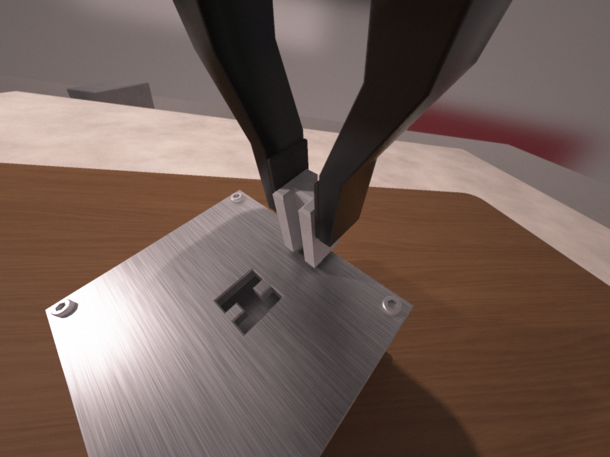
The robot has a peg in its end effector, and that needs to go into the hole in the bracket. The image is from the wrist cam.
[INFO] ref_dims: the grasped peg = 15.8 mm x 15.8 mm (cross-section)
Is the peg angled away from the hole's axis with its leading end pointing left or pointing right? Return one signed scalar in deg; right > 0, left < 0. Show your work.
Leading end at x=312, y=244
30 mm back along its center line: x=308, y=189
If it were straight, that would be at x=309, y=186
The difference has a component of 2.4 px left
At about 3.19 px/mm, that's 2.4 / 3.19 = 0.8 mm
Its rear end leans asin(0.8 / 30) = 2° that way, so its leading end points right
Answer: +2

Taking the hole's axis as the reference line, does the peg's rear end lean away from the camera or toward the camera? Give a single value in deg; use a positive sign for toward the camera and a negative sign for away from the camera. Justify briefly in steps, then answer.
If it were straight, the peg would be seen about 37° from end-on
It's seen about 34° from end-on
Its rear end leans 37 - 34 = 3° toward the camera, so its leading end points away from the camera
Answer: +3

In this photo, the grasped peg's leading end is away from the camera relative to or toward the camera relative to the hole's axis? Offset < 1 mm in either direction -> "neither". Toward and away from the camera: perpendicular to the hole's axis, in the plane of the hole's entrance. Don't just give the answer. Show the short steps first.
Leading end at x=312, y=244, hole at x=248, y=298
Gap along the axis ≈ 2.6 mm
Pushed straight in, it lands at x=312, y=248
Its miss has a component of 31.0 px away from the camera
Scale that way ≈ 2.21 px/mm
Offset = 31.0 / 2.21 = 14.0 mm
Answer: Away

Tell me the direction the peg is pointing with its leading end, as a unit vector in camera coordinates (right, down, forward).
[0.07, 0.62, 0.78]

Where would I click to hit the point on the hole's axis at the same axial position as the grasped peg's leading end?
x=246, y=295
